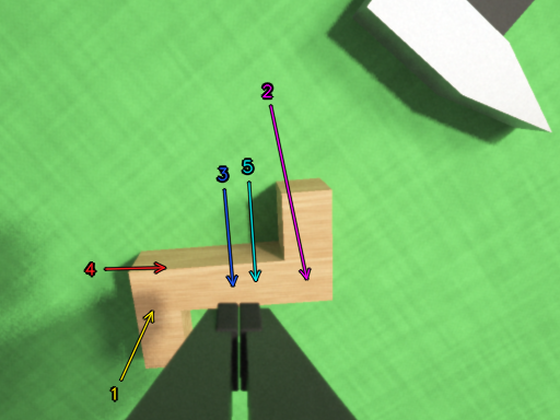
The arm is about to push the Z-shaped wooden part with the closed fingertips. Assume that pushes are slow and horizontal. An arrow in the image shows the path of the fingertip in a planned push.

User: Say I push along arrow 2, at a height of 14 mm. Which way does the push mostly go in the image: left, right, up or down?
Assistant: down

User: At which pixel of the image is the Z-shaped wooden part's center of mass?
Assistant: (231, 274)

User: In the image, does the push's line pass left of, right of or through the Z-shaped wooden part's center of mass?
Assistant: Right of it

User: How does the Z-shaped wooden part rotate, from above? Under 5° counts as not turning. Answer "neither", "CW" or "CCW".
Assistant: CW
